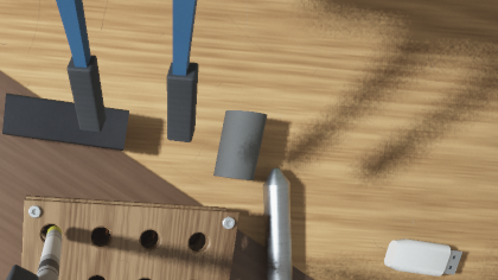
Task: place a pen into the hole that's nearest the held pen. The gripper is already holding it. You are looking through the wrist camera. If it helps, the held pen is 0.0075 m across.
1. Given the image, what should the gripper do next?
Swing the pen's rear end 2.2° right, pivoting on its leading end. Shift the pen 1.7 mm left and 1.9 mm down in the image. Then slide it straight in.
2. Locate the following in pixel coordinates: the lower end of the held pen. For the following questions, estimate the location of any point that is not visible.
[54, 233]
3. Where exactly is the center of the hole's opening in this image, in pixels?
[51, 234]
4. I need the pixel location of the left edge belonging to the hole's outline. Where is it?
[41, 234]
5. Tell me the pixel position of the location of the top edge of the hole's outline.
[51, 224]
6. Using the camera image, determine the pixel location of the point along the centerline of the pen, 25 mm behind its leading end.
[53, 242]
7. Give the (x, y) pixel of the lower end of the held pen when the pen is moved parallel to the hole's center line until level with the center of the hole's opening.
[54, 230]
